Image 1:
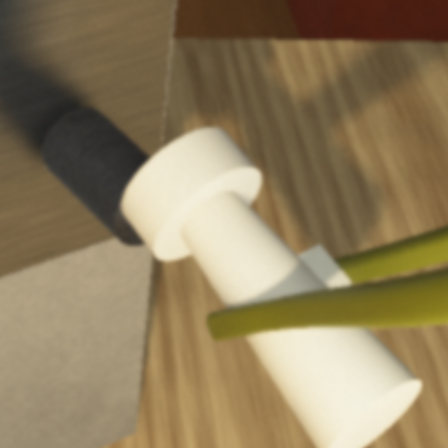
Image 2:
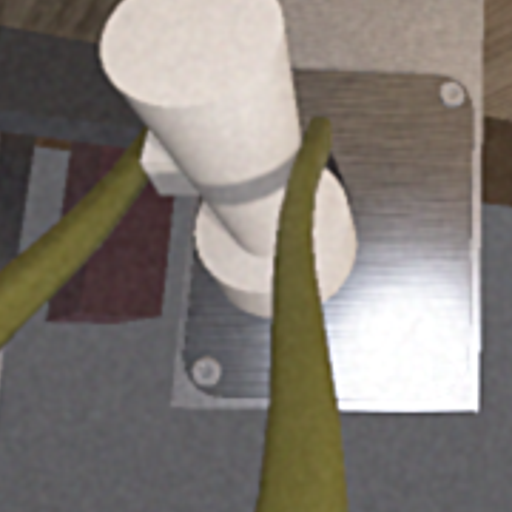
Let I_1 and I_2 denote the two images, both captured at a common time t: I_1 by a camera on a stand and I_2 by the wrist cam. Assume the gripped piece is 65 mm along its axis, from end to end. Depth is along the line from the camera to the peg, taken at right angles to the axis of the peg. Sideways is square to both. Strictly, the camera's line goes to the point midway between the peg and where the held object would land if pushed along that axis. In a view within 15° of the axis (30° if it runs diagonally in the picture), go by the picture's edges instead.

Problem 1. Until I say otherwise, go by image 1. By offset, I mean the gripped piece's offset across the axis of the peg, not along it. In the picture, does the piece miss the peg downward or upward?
It misses upward in the picture.
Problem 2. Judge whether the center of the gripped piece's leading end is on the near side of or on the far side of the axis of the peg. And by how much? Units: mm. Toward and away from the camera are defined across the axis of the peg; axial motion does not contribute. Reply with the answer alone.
Near side, 11.5 mm
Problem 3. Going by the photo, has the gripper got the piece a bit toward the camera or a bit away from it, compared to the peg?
A bit toward the camera, 11.5 mm.
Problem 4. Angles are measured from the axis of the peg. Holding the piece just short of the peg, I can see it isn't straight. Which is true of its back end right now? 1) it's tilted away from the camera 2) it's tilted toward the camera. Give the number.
1
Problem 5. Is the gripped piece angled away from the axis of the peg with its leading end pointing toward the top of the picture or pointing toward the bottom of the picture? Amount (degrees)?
Up, 8.0°
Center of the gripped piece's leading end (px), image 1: (175, 172)
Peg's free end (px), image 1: (153, 216)
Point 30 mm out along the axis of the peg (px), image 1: (236, 296)
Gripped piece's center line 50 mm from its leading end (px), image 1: (325, 360)
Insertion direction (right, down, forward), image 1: [-0.57, -0.41, 0.71]
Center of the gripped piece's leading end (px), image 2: (284, 249)
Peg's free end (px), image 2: (294, 177)
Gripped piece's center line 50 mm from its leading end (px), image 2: (220, 97)
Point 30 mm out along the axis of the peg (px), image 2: (272, 141)
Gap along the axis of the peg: 6.0 mm
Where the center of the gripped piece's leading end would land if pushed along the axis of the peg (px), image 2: (288, 253)
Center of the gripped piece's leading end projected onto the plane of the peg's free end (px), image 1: (158, 158)
